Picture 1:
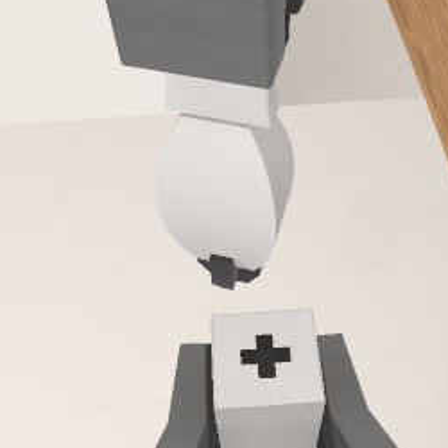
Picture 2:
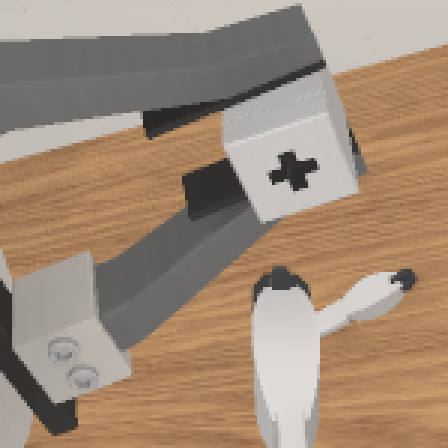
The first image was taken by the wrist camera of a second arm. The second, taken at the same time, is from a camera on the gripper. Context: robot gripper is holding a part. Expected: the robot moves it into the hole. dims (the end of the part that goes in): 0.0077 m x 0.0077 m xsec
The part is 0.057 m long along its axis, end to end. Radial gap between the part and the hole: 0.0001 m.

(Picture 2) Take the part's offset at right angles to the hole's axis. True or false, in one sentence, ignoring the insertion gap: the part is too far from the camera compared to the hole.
False, it is not too far from the camera.
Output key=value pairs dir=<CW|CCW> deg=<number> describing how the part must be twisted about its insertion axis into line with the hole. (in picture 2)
dir=CCW deg=19
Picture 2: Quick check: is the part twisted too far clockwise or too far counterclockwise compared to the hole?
clockwise
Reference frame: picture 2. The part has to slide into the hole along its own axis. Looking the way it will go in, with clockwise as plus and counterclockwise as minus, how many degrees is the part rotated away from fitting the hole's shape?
+19°
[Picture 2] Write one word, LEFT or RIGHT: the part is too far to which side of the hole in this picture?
LEFT
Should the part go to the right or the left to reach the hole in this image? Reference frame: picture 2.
The right
